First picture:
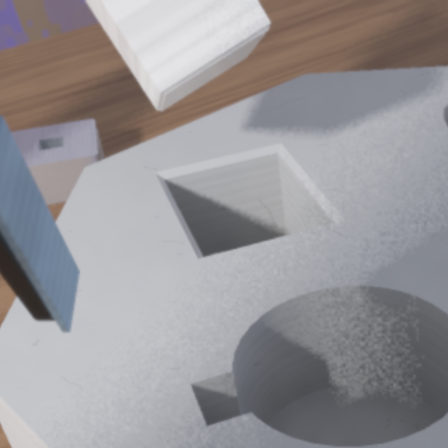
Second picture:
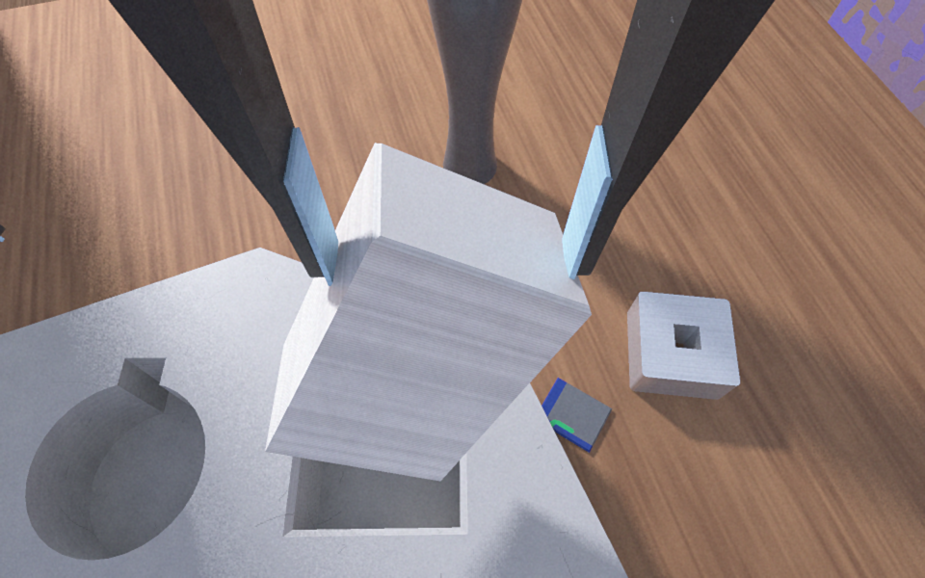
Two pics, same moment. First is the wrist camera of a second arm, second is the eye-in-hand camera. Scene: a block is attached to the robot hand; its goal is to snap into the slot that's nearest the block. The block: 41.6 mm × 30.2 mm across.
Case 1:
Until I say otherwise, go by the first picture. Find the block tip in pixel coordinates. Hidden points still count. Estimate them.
x=210, y=74

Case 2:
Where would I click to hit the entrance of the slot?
x=243, y=194

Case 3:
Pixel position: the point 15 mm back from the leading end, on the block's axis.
x=177, y=20

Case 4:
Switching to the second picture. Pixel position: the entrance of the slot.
x=379, y=461

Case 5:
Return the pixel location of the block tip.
x=358, y=413

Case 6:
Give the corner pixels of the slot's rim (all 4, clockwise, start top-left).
x=305, y=402, x=459, y=400, x=460, y=526, x=290, y=529

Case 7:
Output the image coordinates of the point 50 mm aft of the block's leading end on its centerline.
x=449, y=273

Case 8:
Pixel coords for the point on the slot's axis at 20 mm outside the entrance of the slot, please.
x=370, y=446

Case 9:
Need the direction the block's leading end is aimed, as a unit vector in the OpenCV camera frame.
[-0.46, 0.68, 0.57]

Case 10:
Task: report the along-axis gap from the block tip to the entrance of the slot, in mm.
36 mm

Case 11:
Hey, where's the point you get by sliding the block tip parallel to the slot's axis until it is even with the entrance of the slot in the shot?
x=377, y=446

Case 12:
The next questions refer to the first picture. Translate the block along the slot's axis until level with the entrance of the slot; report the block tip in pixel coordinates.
x=230, y=199

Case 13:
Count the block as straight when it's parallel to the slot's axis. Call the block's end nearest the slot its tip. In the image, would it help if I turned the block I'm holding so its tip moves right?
No

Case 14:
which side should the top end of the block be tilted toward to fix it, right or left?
right

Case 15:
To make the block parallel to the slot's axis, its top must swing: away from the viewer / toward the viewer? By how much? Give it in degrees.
toward, 25°

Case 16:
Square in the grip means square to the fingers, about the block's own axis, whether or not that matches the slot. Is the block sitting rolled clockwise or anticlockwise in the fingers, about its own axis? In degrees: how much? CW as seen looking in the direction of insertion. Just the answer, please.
anticlockwise, 5°

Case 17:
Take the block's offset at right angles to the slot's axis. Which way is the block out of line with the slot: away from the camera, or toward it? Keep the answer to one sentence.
It is out of line toward the camera.

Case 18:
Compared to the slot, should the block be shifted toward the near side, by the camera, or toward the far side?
Toward the far side, 2 mm.

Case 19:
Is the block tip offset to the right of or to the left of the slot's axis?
left

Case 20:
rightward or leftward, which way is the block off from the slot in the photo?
leftward

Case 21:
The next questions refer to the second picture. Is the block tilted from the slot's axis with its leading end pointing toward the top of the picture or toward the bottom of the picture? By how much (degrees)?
down, 19°

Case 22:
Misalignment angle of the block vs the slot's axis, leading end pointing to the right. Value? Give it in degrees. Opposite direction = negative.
-27

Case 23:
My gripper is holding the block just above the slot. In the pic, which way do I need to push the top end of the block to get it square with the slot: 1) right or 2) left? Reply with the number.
2
